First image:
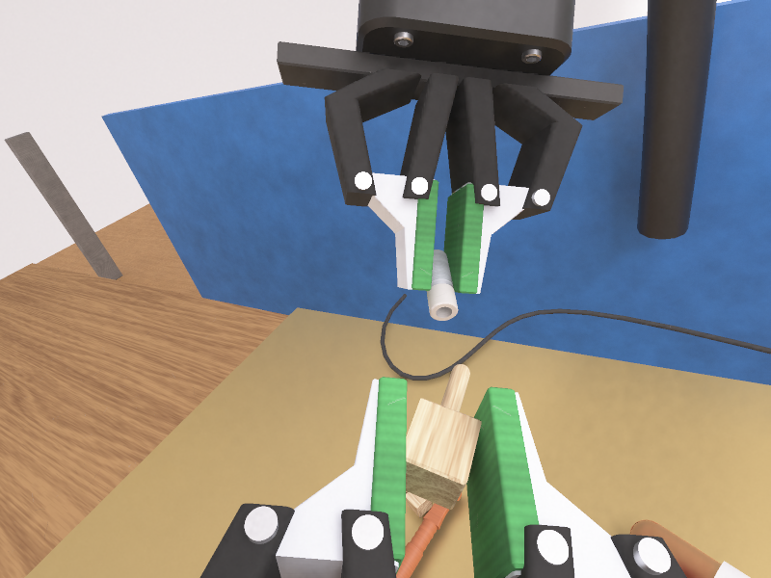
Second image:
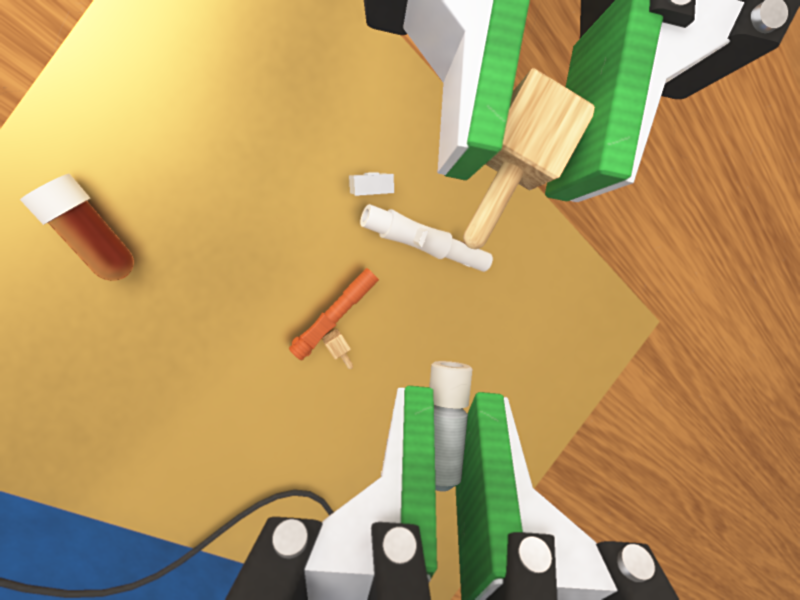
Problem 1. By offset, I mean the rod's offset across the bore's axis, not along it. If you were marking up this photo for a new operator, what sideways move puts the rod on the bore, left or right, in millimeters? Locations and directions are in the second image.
Left, 1.1 mm

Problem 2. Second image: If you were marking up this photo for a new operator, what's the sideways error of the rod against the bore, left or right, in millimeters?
Right, 1.1 mm

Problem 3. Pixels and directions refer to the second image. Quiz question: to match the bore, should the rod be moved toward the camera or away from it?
Away from it

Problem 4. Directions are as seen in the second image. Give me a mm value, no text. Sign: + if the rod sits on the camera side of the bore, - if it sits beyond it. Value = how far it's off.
6.0

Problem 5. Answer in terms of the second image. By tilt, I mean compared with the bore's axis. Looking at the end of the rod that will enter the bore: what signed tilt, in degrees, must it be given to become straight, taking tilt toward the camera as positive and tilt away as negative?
-4°

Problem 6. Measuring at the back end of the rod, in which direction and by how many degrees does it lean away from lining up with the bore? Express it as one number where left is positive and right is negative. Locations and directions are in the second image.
-23°

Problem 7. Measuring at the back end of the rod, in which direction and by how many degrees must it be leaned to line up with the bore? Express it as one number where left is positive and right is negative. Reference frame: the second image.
+23°
